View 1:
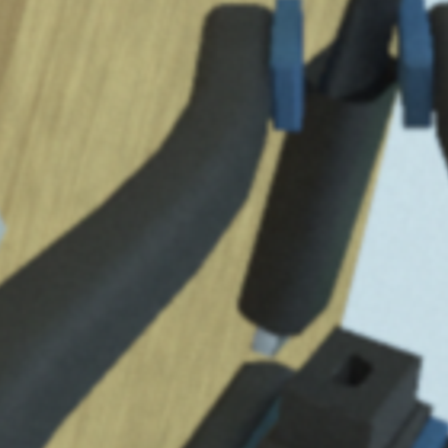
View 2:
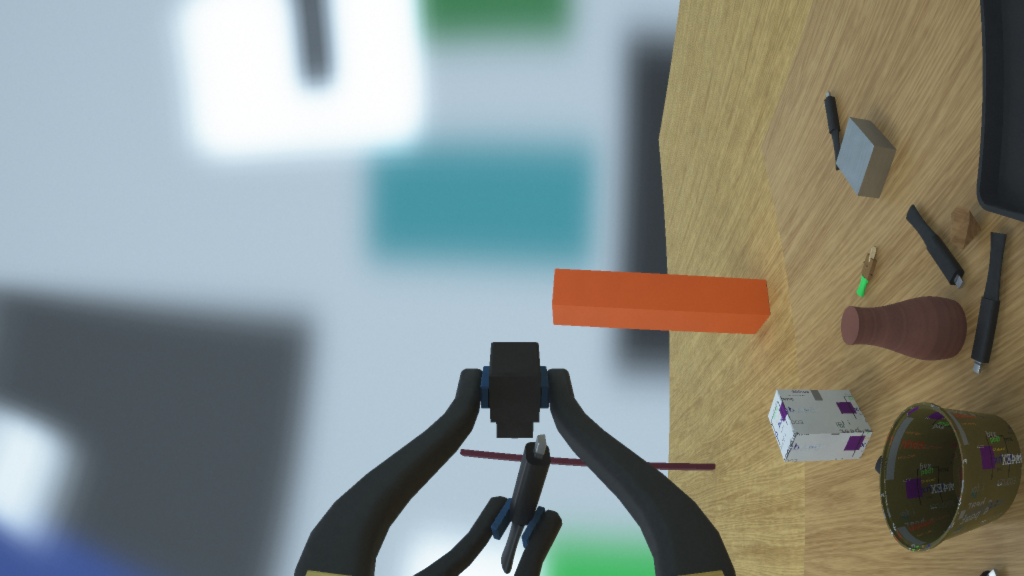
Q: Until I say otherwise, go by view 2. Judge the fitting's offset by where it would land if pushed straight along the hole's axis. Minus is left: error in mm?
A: 7.9 mm

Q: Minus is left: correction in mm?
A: -7.9 mm

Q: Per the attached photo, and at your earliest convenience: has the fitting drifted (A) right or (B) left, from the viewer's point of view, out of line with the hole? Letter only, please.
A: A

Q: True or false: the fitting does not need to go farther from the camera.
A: False

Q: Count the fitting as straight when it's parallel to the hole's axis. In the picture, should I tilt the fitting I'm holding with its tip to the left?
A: Yes
